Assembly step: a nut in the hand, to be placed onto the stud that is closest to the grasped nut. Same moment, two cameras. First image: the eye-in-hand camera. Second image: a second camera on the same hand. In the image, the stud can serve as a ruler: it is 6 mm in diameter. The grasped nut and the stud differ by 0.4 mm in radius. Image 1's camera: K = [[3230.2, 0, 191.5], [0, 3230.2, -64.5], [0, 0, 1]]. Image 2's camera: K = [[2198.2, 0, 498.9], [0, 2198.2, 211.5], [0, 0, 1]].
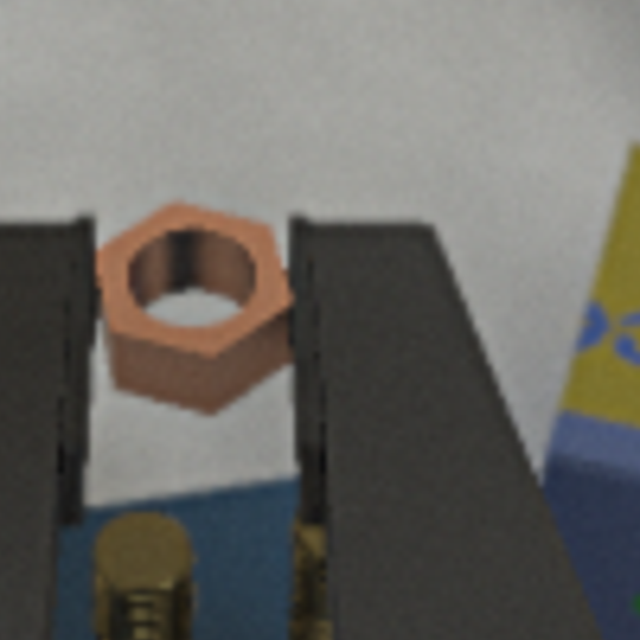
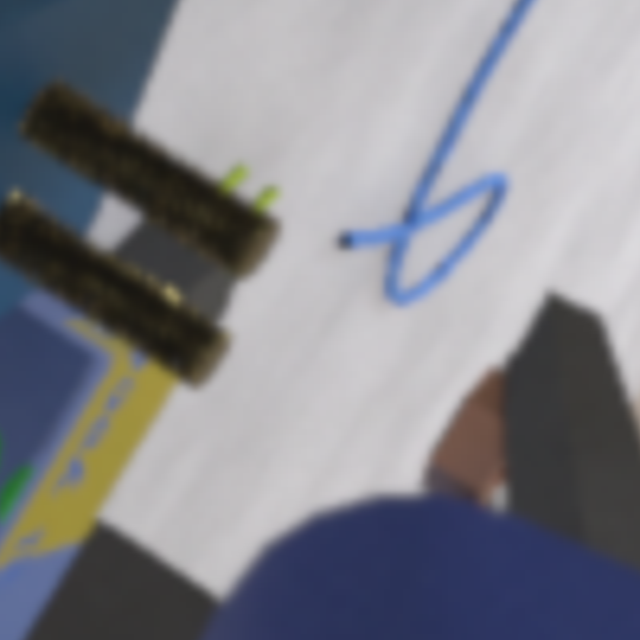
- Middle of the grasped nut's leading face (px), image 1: (193, 340)
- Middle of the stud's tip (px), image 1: (142, 549)
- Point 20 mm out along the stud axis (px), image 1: (138, 327)
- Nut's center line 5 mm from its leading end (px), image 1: (192, 277)
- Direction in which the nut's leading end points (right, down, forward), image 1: [0.01, 0.74, 0.67]
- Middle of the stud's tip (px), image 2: (261, 251)
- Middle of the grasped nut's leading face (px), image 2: (454, 424)
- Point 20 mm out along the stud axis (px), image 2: (473, 387)
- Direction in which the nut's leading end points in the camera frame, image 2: [-0.85, -0.51, 0.15]
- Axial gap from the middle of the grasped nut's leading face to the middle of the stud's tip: 20 mm
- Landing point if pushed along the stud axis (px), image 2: (240, 285)
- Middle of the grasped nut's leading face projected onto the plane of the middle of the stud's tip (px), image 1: (193, 566)

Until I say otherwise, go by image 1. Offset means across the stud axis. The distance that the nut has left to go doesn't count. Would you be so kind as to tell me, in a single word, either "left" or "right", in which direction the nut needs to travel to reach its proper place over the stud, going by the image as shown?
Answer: left

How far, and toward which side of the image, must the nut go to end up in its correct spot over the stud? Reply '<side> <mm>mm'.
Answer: left 3mm

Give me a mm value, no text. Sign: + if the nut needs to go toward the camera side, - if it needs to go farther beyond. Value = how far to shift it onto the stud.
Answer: -1

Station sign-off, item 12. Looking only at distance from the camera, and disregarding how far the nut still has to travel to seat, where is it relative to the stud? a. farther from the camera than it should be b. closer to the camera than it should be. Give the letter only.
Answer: b
